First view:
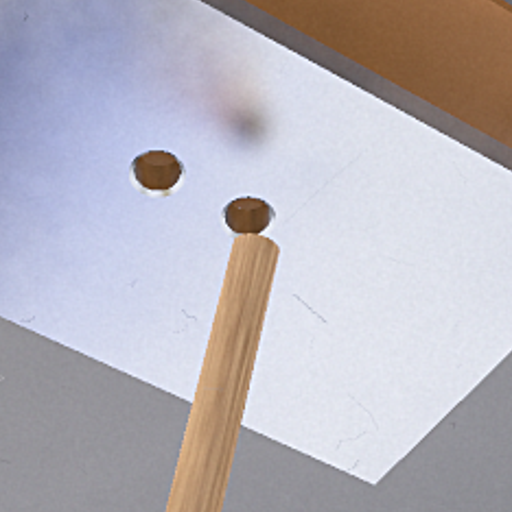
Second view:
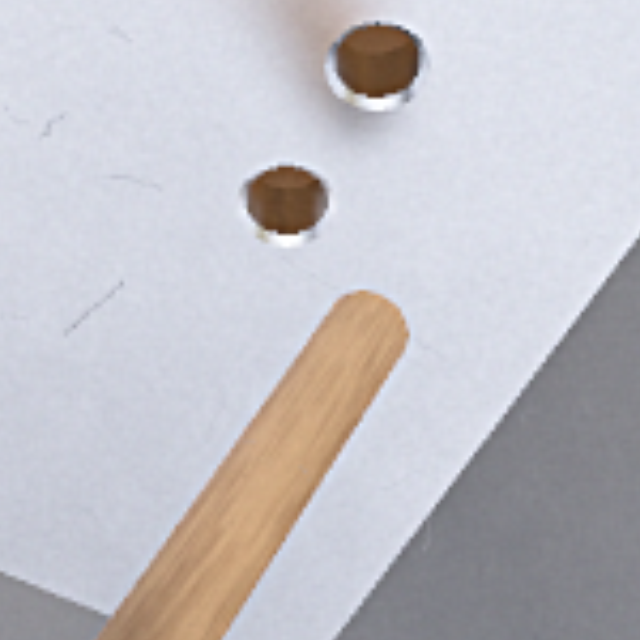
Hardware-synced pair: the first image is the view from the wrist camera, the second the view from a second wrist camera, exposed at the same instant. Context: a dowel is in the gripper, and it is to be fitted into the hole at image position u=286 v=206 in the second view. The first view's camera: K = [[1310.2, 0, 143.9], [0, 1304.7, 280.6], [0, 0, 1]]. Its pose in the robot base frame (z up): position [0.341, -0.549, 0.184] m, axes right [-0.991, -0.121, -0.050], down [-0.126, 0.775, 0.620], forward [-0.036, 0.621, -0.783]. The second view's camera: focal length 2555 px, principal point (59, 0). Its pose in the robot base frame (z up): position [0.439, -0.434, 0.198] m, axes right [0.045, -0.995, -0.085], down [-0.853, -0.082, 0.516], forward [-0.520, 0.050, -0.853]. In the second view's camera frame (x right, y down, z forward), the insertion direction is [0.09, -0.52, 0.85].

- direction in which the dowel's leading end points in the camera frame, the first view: [0.23, -0.81, 0.53]
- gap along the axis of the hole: 0.015 m
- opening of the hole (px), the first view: (248, 219)
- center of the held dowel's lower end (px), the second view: (368, 329)
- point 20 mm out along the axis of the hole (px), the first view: (249, 310)

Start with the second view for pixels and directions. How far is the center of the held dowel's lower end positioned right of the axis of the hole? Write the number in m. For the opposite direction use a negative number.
0.006

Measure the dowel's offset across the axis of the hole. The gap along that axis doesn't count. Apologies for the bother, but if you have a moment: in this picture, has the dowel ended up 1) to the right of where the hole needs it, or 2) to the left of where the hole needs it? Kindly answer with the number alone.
1
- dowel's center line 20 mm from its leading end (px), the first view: (224, 380)
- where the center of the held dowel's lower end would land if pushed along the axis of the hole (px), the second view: (364, 210)
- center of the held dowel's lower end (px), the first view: (256, 248)

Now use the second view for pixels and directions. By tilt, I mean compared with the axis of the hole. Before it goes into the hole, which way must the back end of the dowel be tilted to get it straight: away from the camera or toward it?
The back end must be tilted 11° away from the camera.

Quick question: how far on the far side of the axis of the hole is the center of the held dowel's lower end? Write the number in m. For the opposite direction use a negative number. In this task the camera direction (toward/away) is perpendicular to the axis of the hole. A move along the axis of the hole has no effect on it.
0.000
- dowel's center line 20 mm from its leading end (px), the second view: (280, 460)
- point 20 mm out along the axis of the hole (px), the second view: (283, 368)
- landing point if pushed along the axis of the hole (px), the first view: (254, 183)

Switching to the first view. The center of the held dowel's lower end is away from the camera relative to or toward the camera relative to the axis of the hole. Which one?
toward

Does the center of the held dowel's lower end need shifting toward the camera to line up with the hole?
no

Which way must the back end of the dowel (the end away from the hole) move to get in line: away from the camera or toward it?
Toward it
